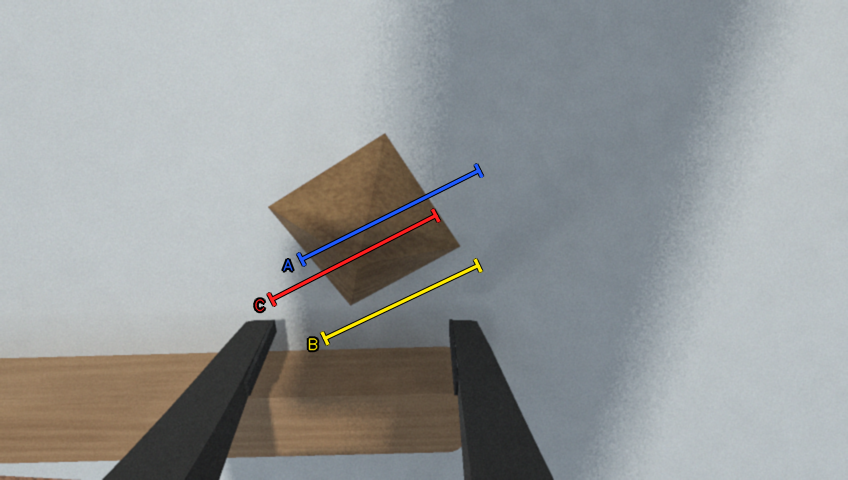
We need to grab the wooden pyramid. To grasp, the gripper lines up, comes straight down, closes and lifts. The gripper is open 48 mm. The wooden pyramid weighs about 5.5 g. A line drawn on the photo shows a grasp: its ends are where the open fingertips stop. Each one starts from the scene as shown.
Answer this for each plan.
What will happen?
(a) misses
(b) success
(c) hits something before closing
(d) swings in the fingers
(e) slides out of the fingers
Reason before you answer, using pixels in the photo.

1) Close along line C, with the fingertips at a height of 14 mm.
Open fingertips: [271, 299] and [435, 215]
Way in: clear.
The fingers overlap it by 4 mm from their tips.
They meet a corner or a slope.
That's too steep for friction to hold.
Answer: e

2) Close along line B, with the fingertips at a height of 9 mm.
Open fingertips: [324, 338] and [478, 265]
Way in: clear.
Between the pads: nothing. They close 8 mm to the side of it.
Answer: a
